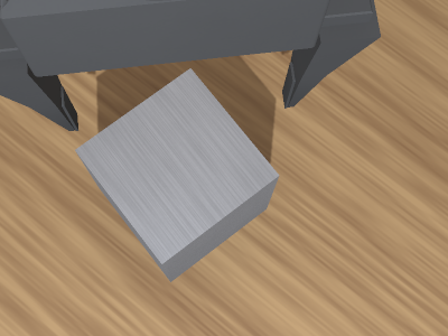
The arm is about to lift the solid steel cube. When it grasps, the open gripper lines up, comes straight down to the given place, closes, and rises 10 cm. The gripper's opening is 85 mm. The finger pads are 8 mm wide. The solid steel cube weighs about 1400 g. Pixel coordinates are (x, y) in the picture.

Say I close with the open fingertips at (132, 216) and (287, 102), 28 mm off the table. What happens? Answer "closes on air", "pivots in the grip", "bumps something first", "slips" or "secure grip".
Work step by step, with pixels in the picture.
Way in: a finger hits the solid steel cube at (129, 207).
Answer: bumps something first
